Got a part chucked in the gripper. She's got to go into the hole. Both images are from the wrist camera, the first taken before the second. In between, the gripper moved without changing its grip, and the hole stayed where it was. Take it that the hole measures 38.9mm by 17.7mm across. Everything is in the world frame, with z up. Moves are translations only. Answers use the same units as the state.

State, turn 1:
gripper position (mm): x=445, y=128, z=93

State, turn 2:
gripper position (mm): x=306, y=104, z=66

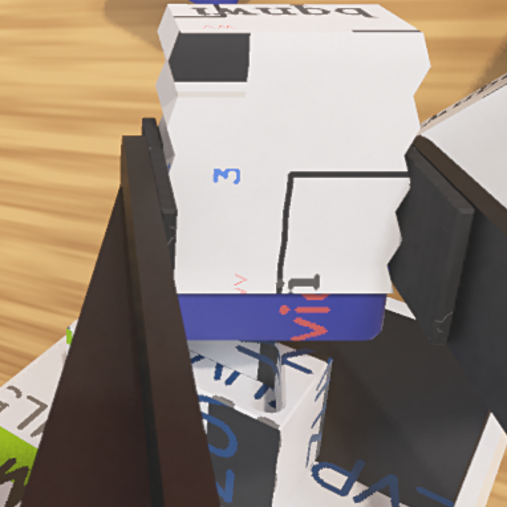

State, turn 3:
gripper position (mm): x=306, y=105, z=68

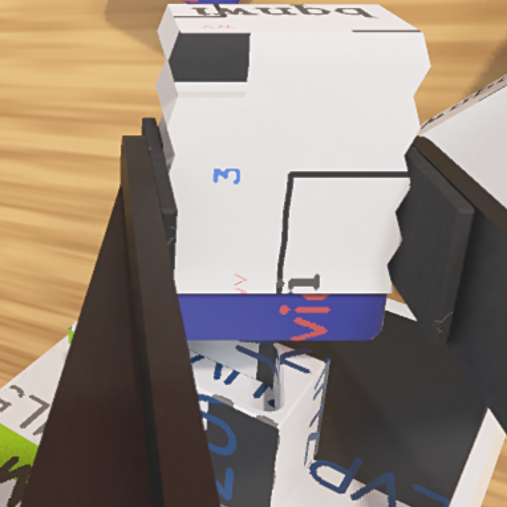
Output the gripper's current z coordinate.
68 mm
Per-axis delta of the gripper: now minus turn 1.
x=-139, y=-23, z=-25
